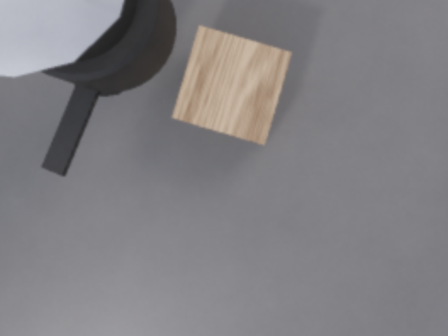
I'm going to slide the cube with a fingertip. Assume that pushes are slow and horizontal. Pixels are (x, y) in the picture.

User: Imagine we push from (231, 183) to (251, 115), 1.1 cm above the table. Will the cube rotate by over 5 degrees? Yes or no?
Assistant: Yes
